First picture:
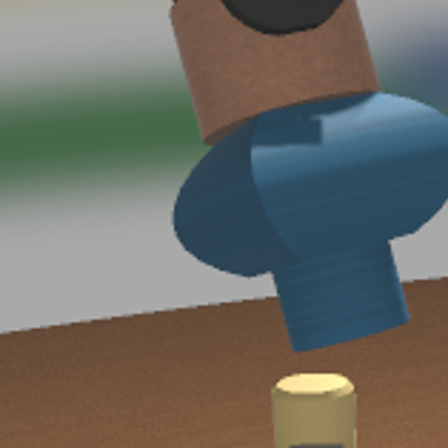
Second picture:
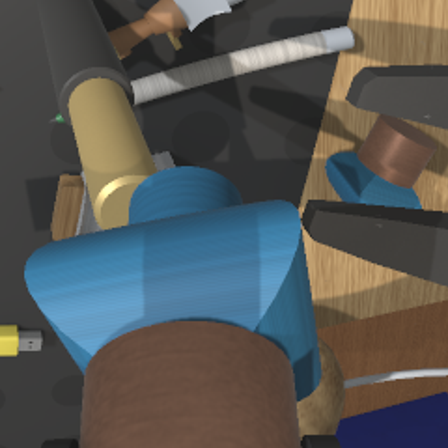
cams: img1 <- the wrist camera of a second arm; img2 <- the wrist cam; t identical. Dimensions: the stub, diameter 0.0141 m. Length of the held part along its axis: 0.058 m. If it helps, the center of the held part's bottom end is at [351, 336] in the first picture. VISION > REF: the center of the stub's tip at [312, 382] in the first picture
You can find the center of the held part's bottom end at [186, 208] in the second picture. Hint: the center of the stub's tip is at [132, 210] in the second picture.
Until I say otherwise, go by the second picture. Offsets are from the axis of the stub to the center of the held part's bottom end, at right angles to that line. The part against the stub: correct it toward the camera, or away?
away
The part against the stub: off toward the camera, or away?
toward the camera
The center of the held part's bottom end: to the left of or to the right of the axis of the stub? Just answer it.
Right
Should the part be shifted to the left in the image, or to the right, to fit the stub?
It should be shifted to the left.
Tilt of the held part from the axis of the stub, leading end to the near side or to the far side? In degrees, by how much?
Near side, 6°
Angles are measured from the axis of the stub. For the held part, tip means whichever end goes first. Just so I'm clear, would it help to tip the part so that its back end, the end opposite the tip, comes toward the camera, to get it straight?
Yes
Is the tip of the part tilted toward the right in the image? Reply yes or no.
yes
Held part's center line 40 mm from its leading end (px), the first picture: [286, 96]
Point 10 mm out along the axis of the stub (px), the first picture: [309, 324]
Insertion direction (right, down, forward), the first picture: [0.04, 0.94, 0.32]
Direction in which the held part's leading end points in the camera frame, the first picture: [0.26, 0.95, 0.15]
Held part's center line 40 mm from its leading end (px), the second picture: [189, 407]
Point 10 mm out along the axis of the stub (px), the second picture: [142, 240]
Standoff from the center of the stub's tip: 9 mm
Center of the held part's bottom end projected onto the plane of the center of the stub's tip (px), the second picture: [174, 181]
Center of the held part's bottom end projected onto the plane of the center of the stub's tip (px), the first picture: [353, 391]
